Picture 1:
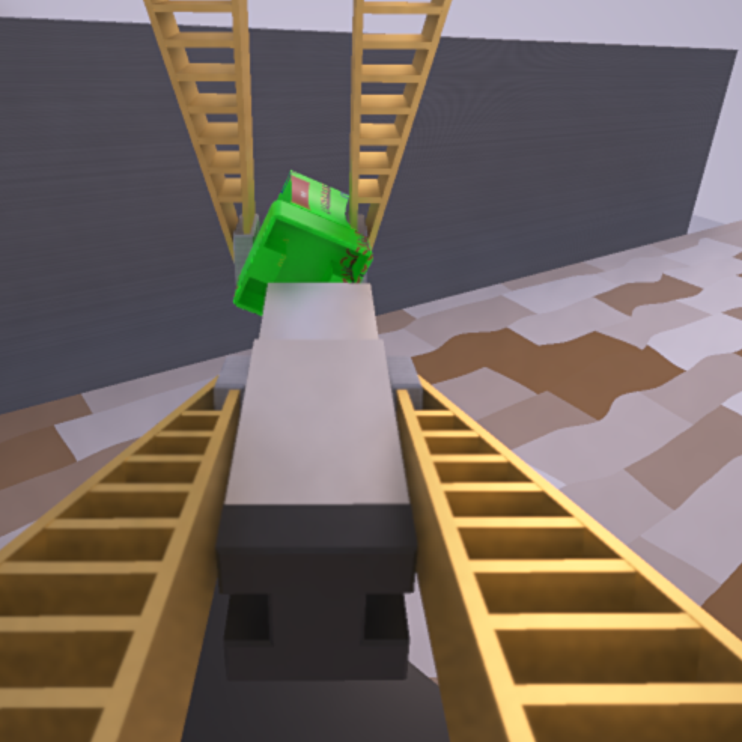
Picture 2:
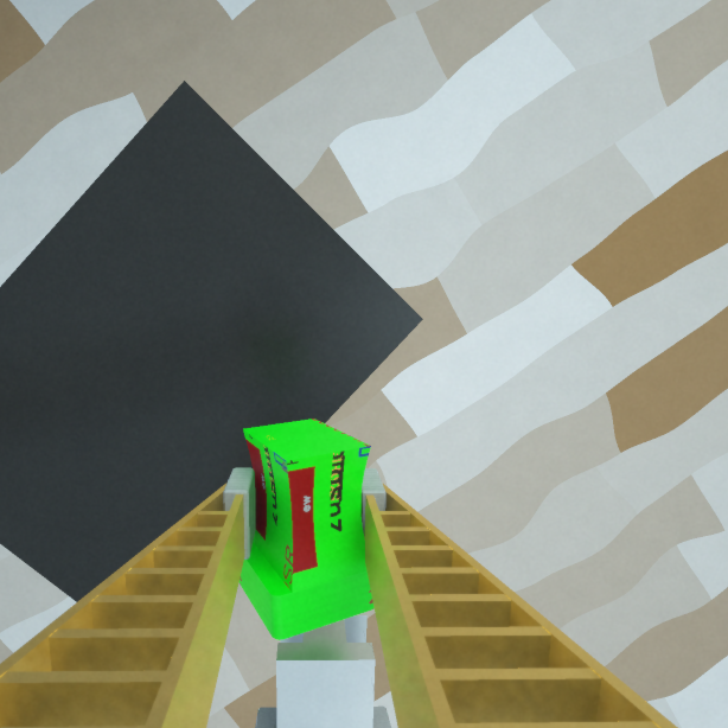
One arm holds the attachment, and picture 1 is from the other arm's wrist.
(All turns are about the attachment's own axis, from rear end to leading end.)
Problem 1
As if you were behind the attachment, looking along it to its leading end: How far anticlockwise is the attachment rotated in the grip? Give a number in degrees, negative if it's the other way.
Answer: 25
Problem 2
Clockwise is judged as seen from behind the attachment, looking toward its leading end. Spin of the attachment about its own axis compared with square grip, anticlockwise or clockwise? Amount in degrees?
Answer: Anticlockwise, 25°
